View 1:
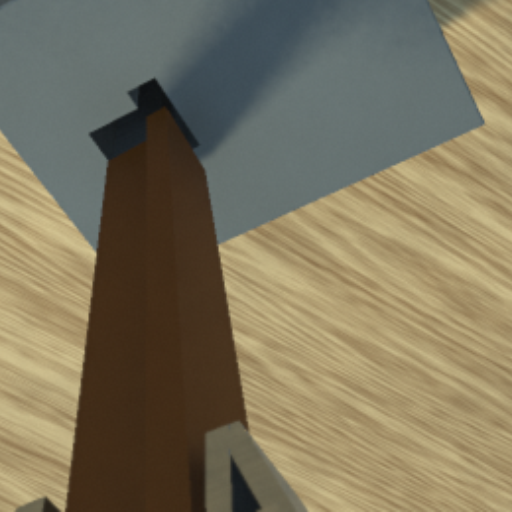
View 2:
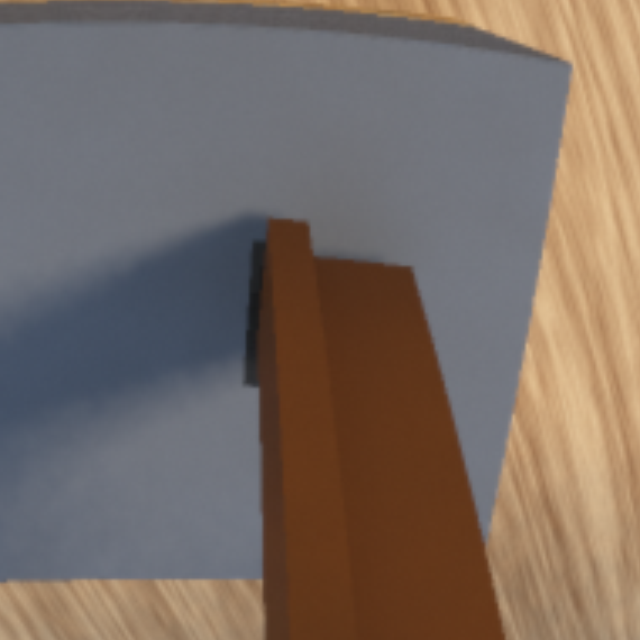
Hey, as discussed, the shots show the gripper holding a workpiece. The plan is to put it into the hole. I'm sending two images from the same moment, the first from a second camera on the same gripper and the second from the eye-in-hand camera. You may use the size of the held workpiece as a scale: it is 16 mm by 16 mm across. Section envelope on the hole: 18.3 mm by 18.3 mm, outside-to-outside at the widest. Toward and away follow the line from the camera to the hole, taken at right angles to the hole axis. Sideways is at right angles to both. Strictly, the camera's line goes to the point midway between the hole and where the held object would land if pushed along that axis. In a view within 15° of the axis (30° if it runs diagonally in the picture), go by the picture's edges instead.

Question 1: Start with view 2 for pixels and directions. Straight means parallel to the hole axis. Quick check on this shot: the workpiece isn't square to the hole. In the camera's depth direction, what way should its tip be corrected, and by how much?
Away from the camera, 4°
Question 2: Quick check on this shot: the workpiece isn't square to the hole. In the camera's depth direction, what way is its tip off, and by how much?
Toward the camera, 4°
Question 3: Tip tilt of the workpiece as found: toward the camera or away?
As found, the tip is tilted 4° toward the camera.
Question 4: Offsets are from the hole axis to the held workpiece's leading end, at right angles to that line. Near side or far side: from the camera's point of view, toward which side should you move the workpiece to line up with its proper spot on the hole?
Far side
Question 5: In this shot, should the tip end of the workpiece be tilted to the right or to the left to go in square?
It should be tilted to the left.
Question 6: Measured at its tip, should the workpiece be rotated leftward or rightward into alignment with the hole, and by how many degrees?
Leftward, 9°
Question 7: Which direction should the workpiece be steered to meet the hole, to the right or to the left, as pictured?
It should be steered to the left.
